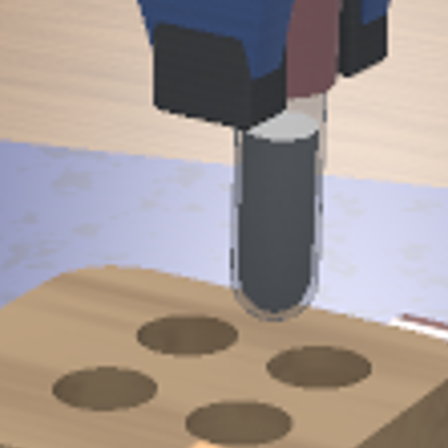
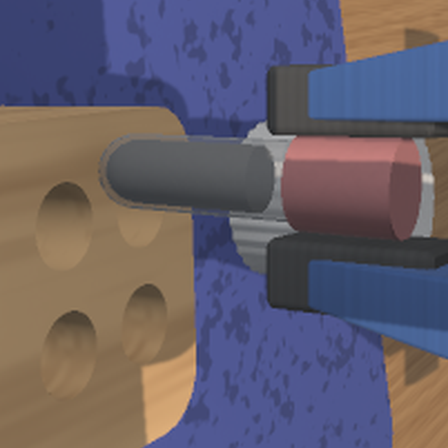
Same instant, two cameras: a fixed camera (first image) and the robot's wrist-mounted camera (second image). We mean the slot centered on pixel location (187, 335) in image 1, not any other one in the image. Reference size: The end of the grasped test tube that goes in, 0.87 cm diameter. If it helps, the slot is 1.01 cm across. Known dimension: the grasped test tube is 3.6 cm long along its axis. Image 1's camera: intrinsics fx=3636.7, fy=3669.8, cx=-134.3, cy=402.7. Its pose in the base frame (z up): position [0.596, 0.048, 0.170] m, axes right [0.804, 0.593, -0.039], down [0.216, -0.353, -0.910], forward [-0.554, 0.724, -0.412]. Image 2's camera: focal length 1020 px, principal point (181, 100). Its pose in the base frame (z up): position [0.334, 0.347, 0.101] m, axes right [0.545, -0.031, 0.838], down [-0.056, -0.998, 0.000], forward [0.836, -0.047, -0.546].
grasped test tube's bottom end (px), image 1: (273, 316)
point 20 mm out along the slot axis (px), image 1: (186, 142)
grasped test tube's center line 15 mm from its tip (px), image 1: (278, 175)
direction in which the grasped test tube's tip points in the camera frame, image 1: [0.02, 0.89, 0.45]
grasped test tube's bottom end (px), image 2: (105, 168)
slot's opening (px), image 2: (65, 226)
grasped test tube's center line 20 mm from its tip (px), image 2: (259, 179)
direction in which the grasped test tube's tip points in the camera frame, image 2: [-0.86, -0.02, 0.51]
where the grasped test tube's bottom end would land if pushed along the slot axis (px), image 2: (97, 168)
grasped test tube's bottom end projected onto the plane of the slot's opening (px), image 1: (273, 327)
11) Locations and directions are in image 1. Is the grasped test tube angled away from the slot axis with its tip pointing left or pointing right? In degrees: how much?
2 deg left
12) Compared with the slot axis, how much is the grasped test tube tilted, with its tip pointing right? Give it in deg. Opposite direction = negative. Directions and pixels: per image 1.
-2
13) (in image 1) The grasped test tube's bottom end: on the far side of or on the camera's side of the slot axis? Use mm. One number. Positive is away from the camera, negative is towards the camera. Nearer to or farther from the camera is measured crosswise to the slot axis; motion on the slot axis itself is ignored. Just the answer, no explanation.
1.9
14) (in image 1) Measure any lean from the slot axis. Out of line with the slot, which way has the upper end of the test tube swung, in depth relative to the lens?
Toward the lens
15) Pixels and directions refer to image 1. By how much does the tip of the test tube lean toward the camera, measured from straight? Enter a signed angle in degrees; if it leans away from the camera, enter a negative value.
-3°
